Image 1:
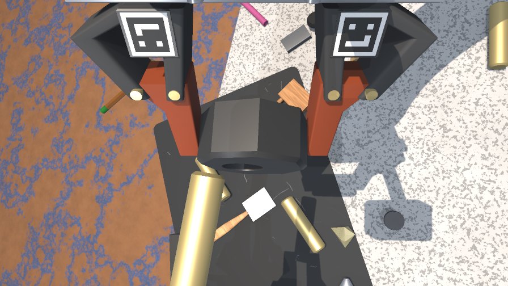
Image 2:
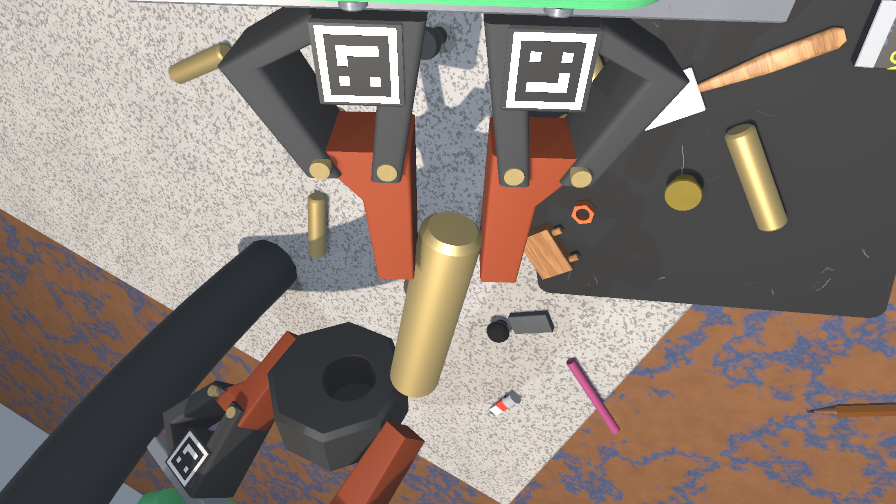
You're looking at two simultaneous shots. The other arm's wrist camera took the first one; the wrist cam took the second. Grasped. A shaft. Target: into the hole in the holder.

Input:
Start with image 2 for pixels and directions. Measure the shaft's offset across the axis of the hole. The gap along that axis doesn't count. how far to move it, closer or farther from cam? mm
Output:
farther, 6 mm
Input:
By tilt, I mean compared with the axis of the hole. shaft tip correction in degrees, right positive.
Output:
9
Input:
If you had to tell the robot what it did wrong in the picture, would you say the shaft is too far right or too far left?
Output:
I'd say it's too far right.
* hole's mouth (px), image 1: (242, 167)
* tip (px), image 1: (209, 173)
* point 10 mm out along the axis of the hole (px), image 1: (241, 188)
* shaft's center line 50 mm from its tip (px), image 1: (191, 269)
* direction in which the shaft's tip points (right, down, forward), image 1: [0.16, -0.98, 0.13]
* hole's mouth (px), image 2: (349, 377)
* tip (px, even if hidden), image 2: (413, 378)
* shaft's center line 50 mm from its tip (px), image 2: (437, 289)
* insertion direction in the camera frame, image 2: [-0.02, 0.72, 0.69]
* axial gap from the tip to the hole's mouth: 1 mm
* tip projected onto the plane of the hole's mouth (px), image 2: (413, 380)
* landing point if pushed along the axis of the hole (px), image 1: (209, 170)
